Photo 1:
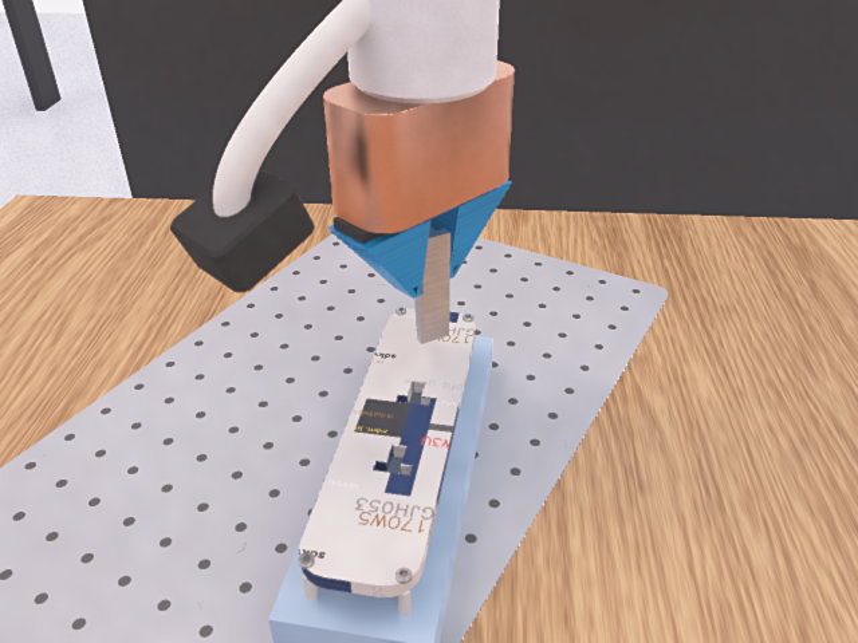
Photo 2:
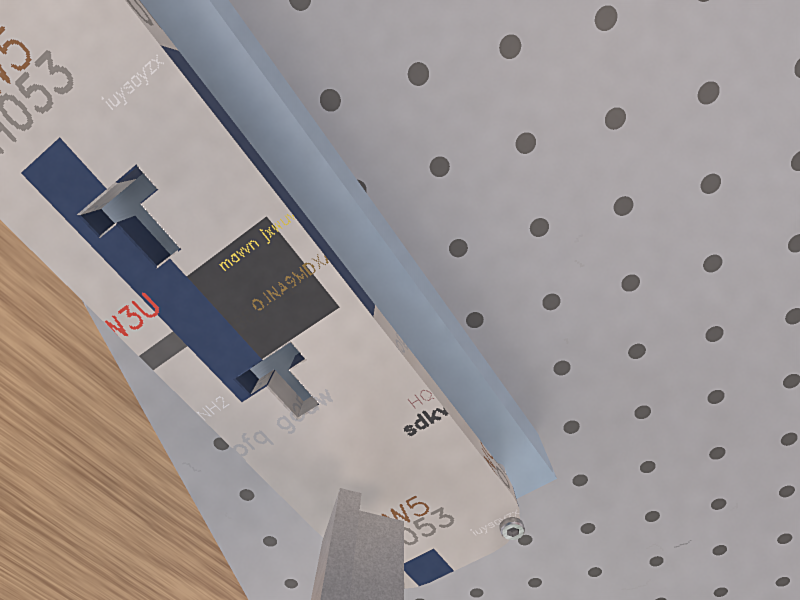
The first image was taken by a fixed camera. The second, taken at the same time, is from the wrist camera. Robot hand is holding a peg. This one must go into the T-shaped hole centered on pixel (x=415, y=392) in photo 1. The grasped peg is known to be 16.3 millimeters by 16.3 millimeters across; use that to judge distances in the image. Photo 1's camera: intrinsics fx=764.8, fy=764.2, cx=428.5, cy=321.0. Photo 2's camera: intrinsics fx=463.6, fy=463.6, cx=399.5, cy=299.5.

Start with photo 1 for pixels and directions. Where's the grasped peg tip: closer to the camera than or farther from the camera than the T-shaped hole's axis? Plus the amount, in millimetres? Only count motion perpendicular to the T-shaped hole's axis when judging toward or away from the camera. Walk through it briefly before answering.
Photo 1: leading end at [428, 331], T-shaped hole at [415, 392]
Photo 2: leading end at [365, 523], T-shaped hole at [285, 387]
Let g be the gap along the axis, d the offset away from photo 1's camera, and s the offset to the right in photo 1
s ≈ 6.9 mm
In photo 1 it looks 31.2 mm out along the axis: 0.76 g + 0.65 d - 0.01 s = 31.2
In photo 2 it looks 28.9 mm across the axis (right is positive): 0.95 d - 0.32 s = 28.9
Solving: g = 13.1 mm, d = 32.7 mm
Answer: Farther, 32.7 mm
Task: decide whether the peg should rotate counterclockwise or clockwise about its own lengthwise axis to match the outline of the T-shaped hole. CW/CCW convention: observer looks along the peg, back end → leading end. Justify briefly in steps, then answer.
Across its leading end, its midline runs from [414, 336] to [441, 327]
Matched to the T-shaped hole, that would run from [412, 330] to [443, 333]
So it's rolled about 38° counterclockwise
Answer: Clockwise
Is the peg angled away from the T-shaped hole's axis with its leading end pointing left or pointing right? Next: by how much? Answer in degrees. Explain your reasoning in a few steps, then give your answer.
Leading end at [428, 331]
30 mm back along its center line: [427, 283]
If it were straight, that would be at [427, 283]
The difference has a component of 0.0 px right
At about 2.0 px/mm, that's 0.0 / 2.0 = 0.0 mm
Its back end leans asin(0.0 / 30) = 0° that way
Answer: 0 deg
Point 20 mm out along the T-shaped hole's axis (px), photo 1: [414, 360]
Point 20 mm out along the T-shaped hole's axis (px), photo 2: [260, 443]
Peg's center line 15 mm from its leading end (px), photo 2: [359, 584]
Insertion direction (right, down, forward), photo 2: [0.01, -0.37, 0.93]
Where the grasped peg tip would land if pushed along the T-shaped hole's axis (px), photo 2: [369, 480]
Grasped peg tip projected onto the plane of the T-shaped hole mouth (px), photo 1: [428, 351]
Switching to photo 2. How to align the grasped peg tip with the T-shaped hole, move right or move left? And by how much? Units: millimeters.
Left, 25.1 mm
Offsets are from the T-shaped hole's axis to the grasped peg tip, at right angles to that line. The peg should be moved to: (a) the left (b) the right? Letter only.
a
